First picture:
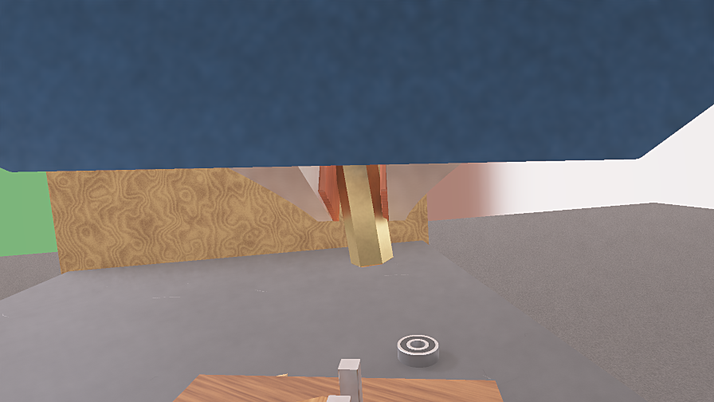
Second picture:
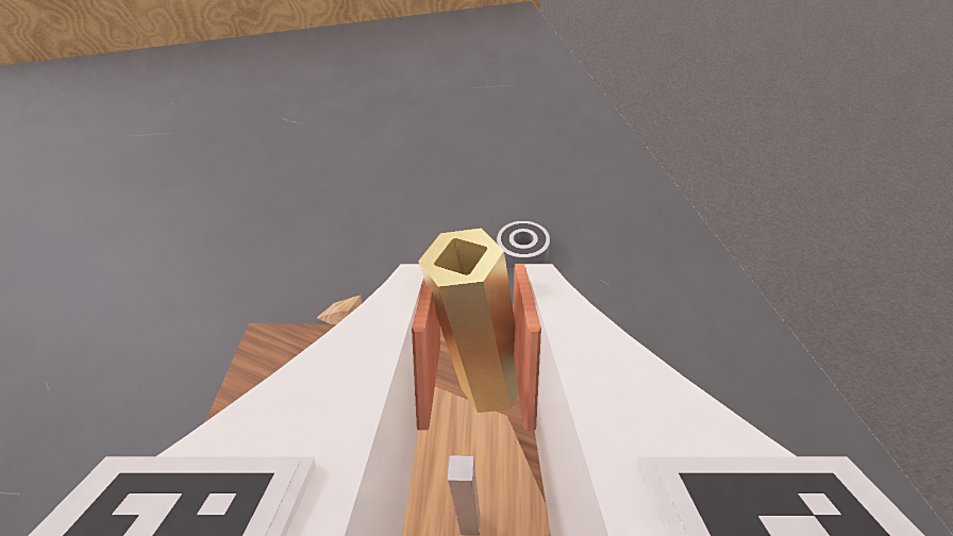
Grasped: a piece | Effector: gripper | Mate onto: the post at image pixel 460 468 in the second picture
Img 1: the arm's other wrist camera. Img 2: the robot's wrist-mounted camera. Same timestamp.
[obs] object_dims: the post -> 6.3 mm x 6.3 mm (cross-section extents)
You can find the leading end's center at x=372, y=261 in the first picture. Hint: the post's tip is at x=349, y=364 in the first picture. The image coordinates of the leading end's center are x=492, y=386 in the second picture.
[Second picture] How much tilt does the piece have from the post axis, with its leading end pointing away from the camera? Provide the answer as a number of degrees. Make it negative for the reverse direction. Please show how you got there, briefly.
If it were straight, the piece would be seen about 30° from end-on
It's seen about 31° from end-on
Its back end leans 31 - 30 = 1° away from the camera, so its leading end points towards the camera
=> -1
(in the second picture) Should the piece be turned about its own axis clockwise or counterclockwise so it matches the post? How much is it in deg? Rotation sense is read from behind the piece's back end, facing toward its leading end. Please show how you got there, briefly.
Across its leading end, its midline runs from x=469, y=377 to x=517, y=396
Matched to the post, that would run from x=465, y=387 to x=520, y=385
So it's rolled about 26° clockwise
=> 26 degrees counterclockwise
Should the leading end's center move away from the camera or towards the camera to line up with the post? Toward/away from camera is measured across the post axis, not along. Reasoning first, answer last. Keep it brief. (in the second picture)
The second picture: leading end at x=492, y=386, post at x=460, y=468
The first picture: leading end at x=372, y=261, post at x=349, y=364
Let g be the gap along the axis, d the offset away from the second picture's camera, and s the offset to the right in the second picture
s ≈ 9.6 mm
In the second picture it looks 14.9 mm out along the axis: 0.37 g + 0.92 d - 0.09 s = 14.9
In the first picture it looks 29.9 mm out along the axis: 0.87 g + 0.49 d - 0.03 s = 29.9
Solving: g = 32.4 mm, d = 4.1 mm
=> towards
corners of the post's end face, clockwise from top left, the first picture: x=341, y=358, x=360, y=358, x=357, y=369, x=337, y=369
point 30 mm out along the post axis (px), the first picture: x=342, y=273
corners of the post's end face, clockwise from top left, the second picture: x=449, y=455, x=473, y=456, x=472, y=480, x=447, y=480
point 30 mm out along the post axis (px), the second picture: x=451, y=413
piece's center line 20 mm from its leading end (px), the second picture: x=479, y=332
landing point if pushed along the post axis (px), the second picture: x=495, y=448
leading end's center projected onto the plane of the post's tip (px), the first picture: x=378, y=355
